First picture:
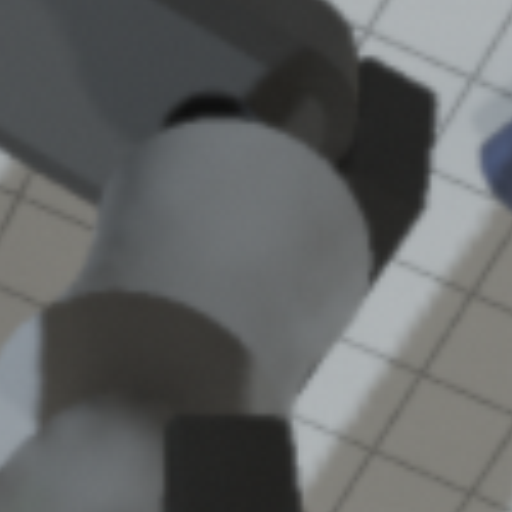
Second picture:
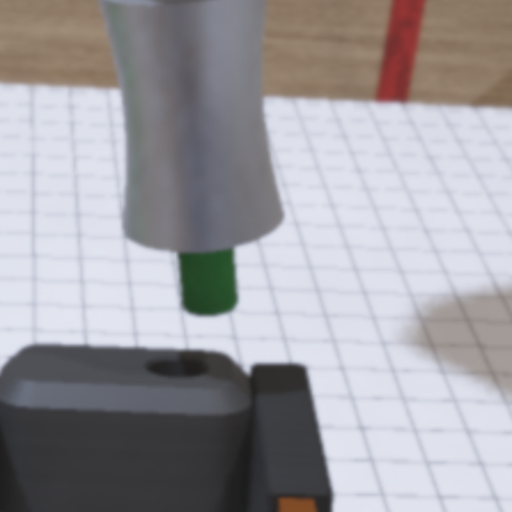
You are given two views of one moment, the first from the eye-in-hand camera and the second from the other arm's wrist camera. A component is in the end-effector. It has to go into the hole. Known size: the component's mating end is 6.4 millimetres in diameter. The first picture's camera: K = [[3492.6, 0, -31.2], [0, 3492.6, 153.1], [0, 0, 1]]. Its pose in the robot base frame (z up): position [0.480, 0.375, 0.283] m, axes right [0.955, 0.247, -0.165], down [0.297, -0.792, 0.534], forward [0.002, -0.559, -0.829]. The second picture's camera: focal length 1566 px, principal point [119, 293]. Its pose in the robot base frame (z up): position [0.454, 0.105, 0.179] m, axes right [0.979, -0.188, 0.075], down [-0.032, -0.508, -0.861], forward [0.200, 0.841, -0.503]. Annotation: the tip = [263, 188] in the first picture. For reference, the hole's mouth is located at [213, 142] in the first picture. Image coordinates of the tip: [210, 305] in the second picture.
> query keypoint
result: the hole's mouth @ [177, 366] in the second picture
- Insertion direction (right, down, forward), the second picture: [-0.03, 0.96, 0.28]
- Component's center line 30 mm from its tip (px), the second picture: [187, 44]
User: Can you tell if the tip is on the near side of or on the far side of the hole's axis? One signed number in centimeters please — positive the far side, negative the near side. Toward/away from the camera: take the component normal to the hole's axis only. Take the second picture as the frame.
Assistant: 0.1
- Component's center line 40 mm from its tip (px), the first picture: [120, 460]
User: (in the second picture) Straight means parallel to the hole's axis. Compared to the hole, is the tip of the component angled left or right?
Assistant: Right.
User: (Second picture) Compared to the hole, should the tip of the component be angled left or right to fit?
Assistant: Left.
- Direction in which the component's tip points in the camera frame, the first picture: [0.27, -0.37, 0.89]
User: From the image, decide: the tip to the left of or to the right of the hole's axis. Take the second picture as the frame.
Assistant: Right
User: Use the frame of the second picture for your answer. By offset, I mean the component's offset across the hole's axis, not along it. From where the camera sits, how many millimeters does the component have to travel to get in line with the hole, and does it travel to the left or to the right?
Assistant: 3 mm, to the left
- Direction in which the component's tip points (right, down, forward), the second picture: [0.10, 0.91, 0.41]
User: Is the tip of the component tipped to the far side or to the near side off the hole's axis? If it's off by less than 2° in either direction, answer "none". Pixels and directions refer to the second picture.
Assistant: Far side
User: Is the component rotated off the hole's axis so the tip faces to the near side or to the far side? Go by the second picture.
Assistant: Far side
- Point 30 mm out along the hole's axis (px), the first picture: [195, 305]
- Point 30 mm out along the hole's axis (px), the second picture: [187, 101]
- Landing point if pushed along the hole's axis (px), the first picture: [265, 154]
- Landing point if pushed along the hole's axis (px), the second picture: [207, 364]
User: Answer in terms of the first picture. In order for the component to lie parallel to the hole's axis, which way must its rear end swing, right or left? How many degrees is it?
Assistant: Right, 10°
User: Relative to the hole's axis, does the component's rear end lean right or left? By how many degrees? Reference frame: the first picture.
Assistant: Left, 10°
